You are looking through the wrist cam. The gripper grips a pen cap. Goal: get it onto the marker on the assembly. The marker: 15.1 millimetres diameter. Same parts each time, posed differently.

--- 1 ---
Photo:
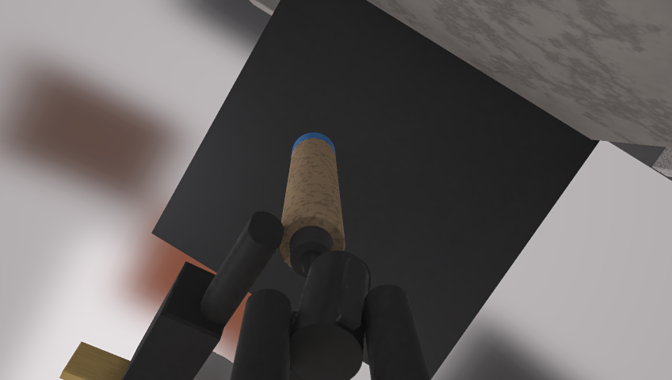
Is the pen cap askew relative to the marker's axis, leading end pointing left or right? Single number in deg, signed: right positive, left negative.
8
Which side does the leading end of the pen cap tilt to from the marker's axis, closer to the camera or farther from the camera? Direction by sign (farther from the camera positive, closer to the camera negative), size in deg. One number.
1
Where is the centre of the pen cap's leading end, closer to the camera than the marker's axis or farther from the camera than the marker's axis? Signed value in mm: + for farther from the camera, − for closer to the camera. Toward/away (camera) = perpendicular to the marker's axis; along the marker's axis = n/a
0
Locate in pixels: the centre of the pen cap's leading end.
(338, 276)
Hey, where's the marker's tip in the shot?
(311, 271)

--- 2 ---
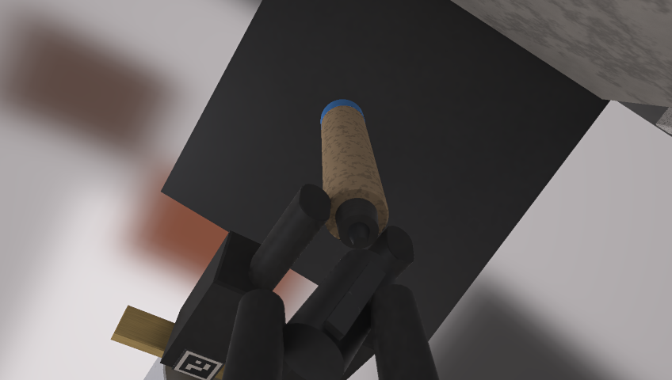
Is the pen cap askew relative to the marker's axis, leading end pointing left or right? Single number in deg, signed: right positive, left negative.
28
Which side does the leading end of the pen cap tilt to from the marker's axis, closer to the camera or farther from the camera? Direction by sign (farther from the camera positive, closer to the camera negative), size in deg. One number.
5
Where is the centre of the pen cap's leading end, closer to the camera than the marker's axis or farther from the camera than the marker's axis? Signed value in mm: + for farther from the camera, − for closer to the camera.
2
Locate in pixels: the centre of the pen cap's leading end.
(367, 274)
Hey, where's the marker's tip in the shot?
(360, 242)

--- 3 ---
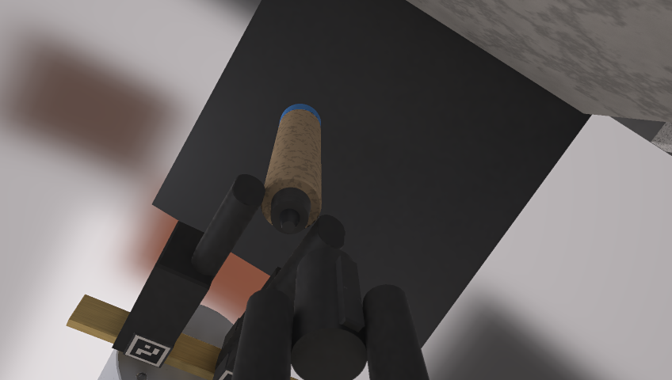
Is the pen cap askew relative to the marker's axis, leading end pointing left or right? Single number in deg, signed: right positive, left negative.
0
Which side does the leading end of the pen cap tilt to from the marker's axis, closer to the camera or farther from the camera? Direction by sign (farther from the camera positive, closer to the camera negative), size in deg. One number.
0
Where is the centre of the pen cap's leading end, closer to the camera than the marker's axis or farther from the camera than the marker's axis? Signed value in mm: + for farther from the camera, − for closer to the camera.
1
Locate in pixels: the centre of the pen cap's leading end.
(326, 272)
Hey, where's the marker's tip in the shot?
(288, 227)

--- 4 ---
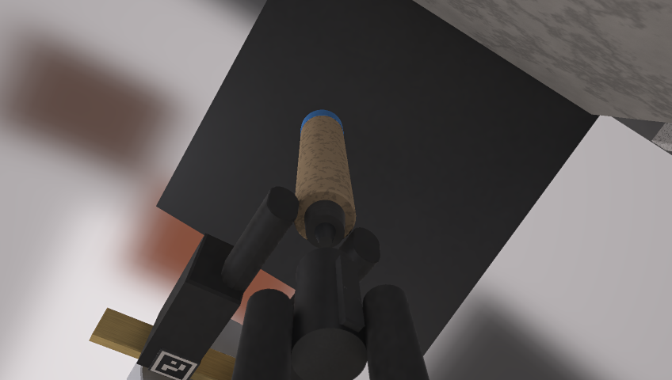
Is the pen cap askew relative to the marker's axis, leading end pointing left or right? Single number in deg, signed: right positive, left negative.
0
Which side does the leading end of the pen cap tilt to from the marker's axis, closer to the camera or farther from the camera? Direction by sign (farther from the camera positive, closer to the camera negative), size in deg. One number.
0
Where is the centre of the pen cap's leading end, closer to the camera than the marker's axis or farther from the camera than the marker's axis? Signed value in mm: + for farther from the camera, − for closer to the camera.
0
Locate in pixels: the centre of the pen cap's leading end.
(326, 272)
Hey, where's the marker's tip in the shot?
(325, 242)

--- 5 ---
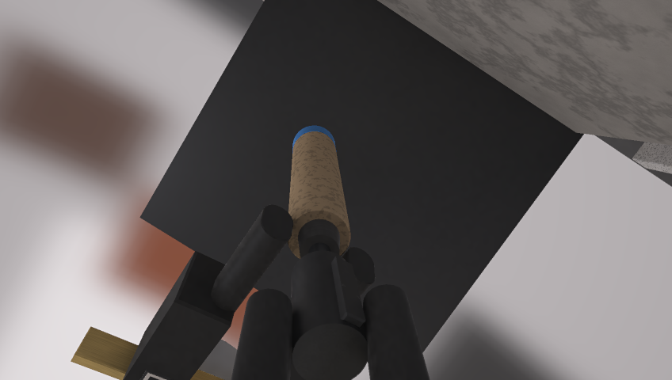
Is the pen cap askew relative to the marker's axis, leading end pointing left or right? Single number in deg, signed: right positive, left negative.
-2
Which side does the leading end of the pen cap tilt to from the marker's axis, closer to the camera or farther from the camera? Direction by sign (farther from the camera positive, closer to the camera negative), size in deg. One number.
2
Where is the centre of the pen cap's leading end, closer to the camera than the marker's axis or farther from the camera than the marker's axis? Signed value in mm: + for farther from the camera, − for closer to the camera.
-3
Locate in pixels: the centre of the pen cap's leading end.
(321, 276)
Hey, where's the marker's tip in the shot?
(320, 262)

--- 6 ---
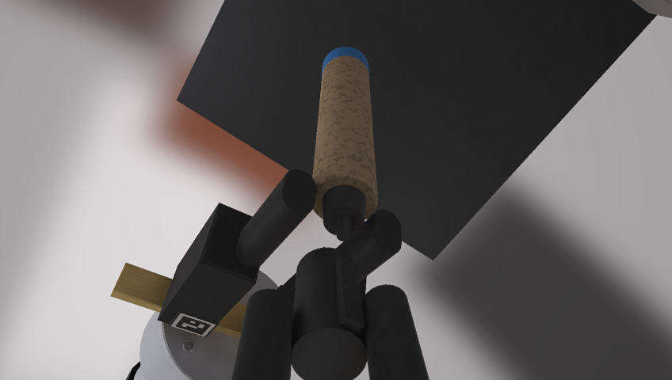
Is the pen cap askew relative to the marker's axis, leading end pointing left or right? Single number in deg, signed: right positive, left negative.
-3
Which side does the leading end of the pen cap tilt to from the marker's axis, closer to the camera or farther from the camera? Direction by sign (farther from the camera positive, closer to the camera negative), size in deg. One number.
14
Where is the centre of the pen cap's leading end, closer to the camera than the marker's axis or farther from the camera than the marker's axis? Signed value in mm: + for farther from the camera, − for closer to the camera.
4
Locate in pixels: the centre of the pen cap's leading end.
(326, 272)
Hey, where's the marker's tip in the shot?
(343, 236)

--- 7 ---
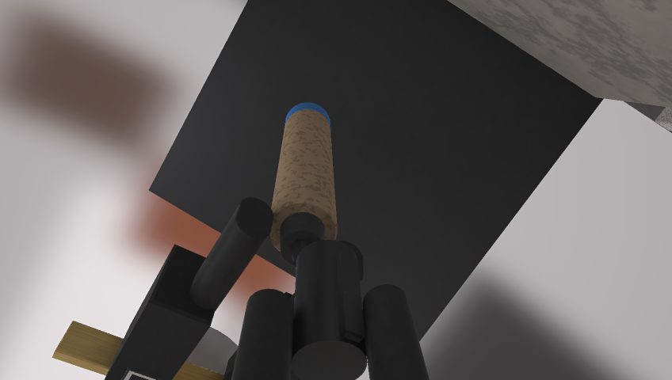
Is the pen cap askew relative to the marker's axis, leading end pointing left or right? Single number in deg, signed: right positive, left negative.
0
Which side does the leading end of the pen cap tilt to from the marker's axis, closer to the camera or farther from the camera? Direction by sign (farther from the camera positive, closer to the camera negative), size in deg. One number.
-8
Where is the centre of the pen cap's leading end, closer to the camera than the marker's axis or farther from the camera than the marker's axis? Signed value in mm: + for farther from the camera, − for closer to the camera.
-1
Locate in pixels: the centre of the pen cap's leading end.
(327, 262)
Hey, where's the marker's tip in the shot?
(301, 261)

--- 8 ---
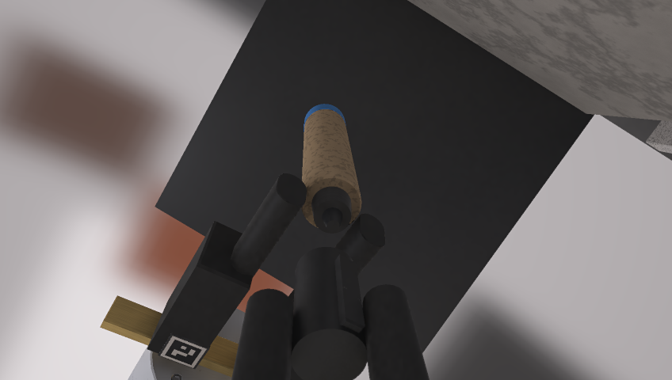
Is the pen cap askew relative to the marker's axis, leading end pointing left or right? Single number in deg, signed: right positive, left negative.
0
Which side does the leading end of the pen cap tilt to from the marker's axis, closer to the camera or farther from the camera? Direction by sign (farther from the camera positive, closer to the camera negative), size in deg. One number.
-1
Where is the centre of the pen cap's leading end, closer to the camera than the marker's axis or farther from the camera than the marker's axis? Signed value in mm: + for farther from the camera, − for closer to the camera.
2
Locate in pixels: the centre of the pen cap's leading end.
(325, 271)
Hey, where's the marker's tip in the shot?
(333, 225)
